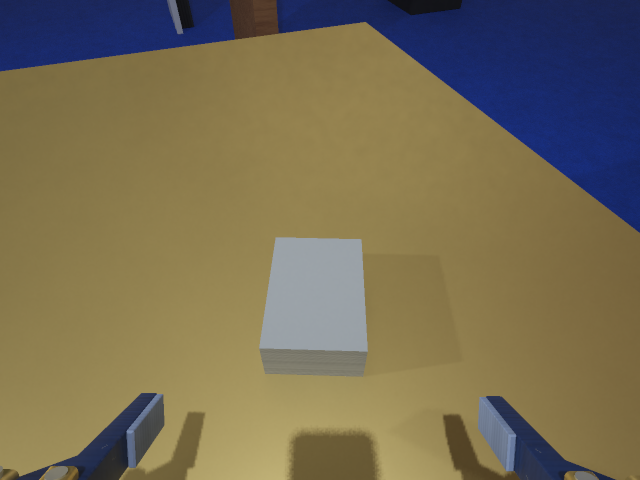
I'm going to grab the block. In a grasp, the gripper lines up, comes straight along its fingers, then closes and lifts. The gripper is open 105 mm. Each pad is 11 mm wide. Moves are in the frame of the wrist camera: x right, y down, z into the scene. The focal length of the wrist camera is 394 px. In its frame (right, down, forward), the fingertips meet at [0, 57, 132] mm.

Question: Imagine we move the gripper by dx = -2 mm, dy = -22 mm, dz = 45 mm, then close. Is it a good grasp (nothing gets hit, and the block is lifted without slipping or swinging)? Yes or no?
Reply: No
